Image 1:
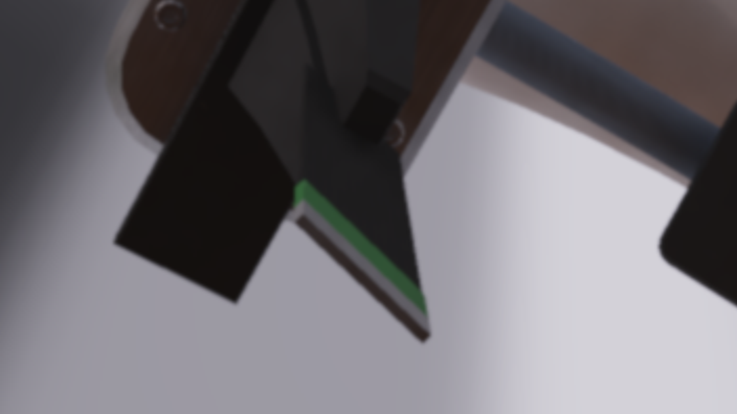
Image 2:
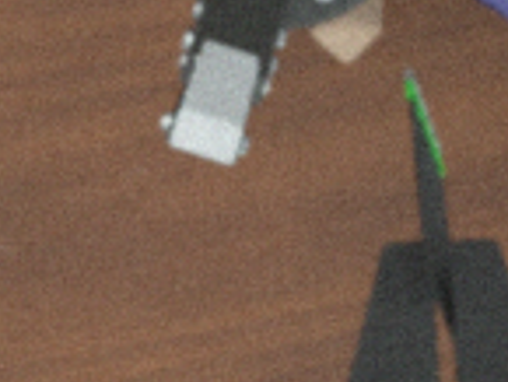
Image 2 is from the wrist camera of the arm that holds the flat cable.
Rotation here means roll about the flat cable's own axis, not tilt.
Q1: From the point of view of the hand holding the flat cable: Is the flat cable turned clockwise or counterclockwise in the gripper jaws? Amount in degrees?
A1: Counterclockwise, 16.6°
